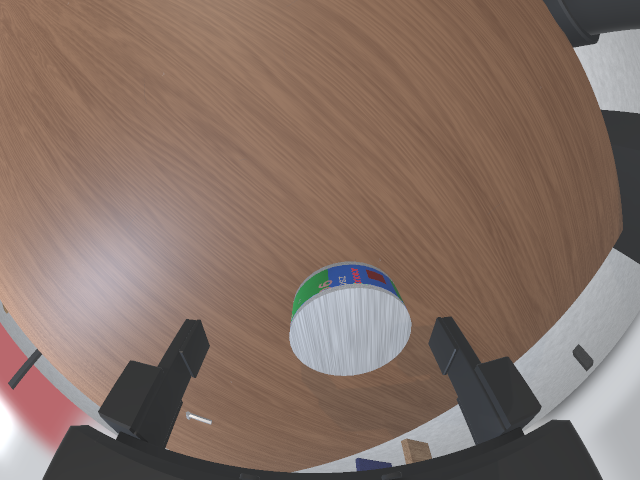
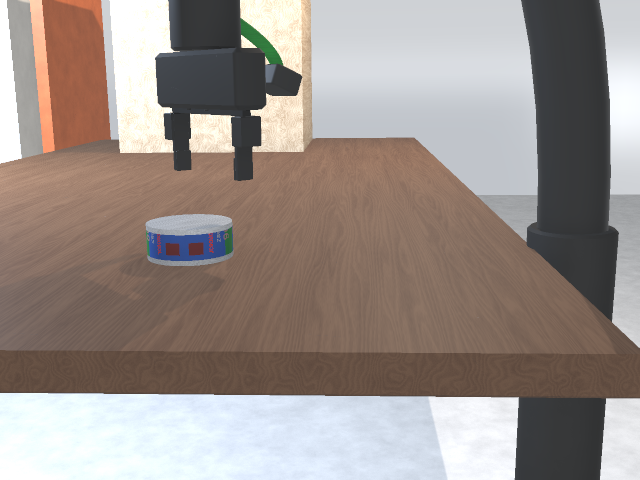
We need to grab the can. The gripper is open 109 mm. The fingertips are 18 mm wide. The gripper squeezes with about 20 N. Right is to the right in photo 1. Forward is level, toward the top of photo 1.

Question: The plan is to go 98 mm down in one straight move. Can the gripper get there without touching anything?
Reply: No.
